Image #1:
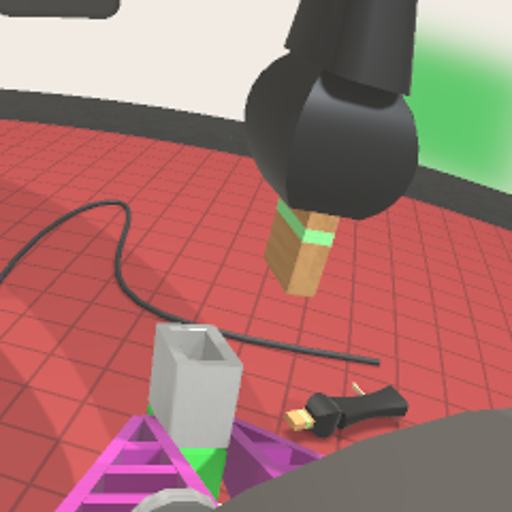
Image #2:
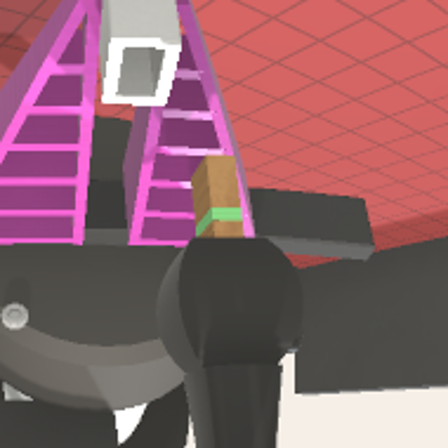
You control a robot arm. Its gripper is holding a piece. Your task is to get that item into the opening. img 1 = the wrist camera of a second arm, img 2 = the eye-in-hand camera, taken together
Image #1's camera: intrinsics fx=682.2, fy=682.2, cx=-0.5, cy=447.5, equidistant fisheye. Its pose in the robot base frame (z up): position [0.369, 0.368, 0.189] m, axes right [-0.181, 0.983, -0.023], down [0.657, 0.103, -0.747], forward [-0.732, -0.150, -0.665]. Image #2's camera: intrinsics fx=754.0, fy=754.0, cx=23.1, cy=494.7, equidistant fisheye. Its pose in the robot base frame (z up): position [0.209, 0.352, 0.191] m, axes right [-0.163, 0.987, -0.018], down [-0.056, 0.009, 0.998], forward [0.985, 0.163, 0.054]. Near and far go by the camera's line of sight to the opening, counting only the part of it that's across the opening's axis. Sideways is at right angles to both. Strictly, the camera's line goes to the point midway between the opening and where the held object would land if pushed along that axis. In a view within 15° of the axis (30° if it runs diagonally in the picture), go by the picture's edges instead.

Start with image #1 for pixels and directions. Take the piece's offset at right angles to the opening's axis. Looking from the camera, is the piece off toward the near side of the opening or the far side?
Near side
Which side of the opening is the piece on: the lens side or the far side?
the lens side
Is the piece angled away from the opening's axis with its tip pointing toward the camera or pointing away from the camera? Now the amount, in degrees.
10° away
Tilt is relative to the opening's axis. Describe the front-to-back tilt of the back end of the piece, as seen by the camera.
Leaning toward the camera
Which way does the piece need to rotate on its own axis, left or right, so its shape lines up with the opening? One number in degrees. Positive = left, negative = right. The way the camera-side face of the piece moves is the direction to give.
0
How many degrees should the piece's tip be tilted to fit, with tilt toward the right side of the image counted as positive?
7°
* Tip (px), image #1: (287, 277)
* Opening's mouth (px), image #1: (197, 343)
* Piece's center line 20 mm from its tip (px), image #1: (330, 122)
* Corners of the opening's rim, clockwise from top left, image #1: (171, 328), (205, 329), (226, 360), (188, 359)
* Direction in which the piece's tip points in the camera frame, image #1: [-0.05, 0.73, 0.68]
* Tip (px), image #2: (211, 166)
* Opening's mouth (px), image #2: (140, 73)
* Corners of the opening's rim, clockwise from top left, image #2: (124, 47), (165, 49), (154, 97), (117, 95)
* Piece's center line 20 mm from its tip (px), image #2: (226, 319)
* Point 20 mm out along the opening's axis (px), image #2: (151, 206)
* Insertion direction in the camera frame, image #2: [0.00, -0.99, 0.12]
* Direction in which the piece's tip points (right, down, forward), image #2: [-0.06, -1.00, -0.08]
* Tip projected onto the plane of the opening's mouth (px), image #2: (203, 98)
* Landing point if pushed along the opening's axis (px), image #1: (273, 360)
